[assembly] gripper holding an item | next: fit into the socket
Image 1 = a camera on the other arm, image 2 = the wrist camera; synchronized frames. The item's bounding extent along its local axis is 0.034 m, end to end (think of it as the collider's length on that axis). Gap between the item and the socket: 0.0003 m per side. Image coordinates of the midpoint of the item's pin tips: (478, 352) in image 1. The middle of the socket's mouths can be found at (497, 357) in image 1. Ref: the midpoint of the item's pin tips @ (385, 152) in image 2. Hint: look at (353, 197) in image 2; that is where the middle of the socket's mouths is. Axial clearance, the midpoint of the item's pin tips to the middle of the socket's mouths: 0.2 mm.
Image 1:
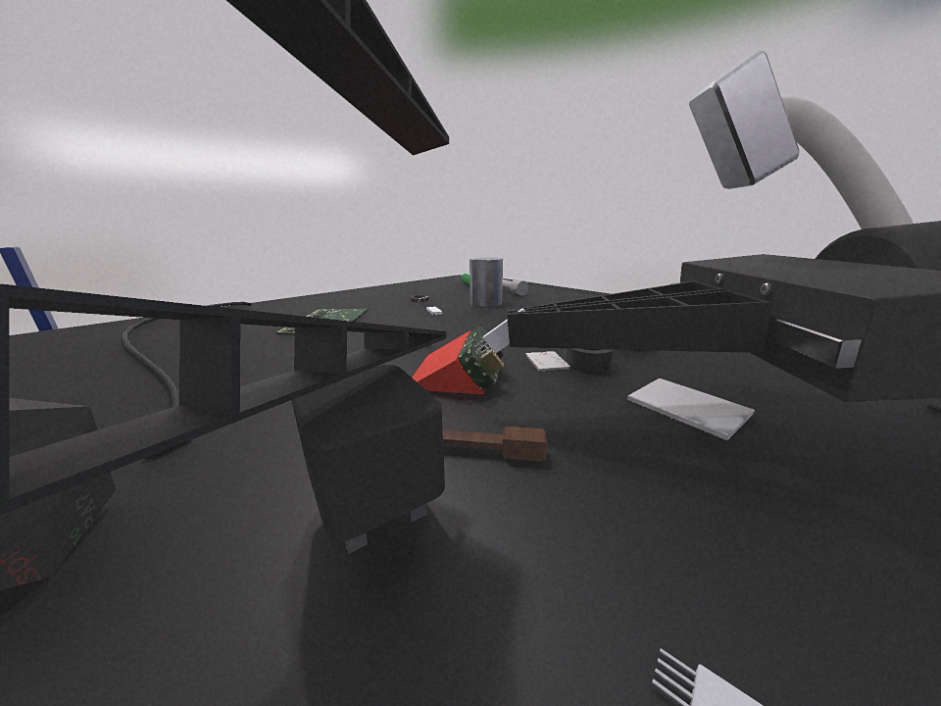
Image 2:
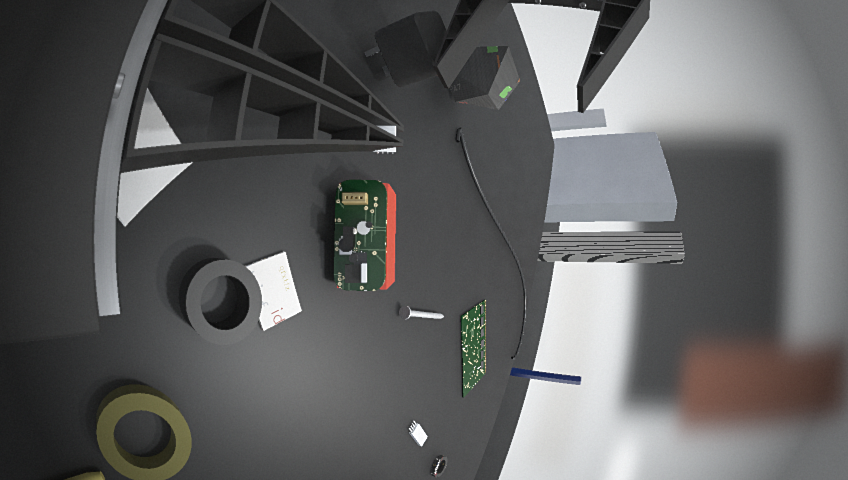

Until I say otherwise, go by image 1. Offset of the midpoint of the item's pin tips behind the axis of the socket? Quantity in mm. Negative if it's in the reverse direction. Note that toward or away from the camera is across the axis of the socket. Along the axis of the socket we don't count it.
-27
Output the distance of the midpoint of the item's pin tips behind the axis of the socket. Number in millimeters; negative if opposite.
-27
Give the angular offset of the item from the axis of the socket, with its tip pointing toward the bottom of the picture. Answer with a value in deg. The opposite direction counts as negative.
0.6
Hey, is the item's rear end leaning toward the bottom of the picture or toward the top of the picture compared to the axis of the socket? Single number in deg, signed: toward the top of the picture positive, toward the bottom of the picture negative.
0.6
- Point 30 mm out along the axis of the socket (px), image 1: (537, 331)
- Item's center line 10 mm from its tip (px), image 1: (492, 342)
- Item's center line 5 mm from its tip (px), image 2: (384, 150)
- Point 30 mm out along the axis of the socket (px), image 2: (343, 186)
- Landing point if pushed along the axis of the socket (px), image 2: (385, 153)
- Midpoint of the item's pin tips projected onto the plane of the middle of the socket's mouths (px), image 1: (478, 352)
